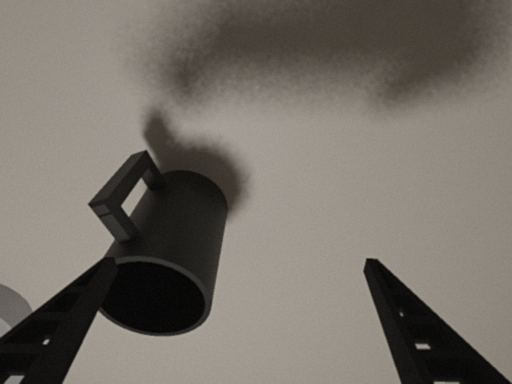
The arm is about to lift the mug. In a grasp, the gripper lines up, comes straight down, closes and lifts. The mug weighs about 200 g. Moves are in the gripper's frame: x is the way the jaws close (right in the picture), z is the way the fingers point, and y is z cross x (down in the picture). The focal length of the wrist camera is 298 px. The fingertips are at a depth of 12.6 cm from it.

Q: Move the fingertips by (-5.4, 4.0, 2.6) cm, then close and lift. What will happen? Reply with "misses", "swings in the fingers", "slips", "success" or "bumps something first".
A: success

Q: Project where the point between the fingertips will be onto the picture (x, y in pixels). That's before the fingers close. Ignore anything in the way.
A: (151, 280)

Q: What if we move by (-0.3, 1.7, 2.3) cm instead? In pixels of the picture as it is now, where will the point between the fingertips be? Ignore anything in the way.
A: (237, 255)

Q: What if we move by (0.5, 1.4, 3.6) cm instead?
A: (253, 233)

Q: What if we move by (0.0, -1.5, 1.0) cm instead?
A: (239, 222)

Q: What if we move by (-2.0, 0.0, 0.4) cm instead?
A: (194, 257)
